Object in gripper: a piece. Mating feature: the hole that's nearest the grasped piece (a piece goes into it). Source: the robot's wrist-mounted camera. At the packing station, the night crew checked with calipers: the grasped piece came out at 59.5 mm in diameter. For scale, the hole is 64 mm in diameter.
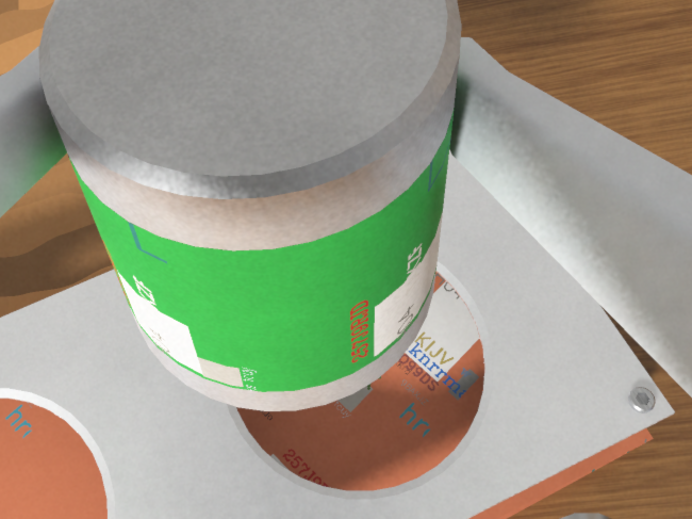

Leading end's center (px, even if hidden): [281, 267]
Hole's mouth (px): [354, 355]
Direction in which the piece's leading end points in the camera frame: [0.08, 0.64, 0.76]
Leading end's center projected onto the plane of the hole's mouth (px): [296, 372]
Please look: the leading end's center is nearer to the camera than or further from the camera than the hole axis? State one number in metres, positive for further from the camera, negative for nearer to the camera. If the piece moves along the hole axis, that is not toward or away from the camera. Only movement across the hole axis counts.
-0.0033
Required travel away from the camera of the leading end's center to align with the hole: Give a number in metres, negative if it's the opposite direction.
0.0033
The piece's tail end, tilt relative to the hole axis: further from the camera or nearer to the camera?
Further
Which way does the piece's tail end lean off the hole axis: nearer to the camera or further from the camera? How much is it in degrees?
4.9° further
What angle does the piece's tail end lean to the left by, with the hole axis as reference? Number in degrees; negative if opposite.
0.2
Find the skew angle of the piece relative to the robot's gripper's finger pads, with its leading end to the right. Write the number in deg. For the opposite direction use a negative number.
4.7
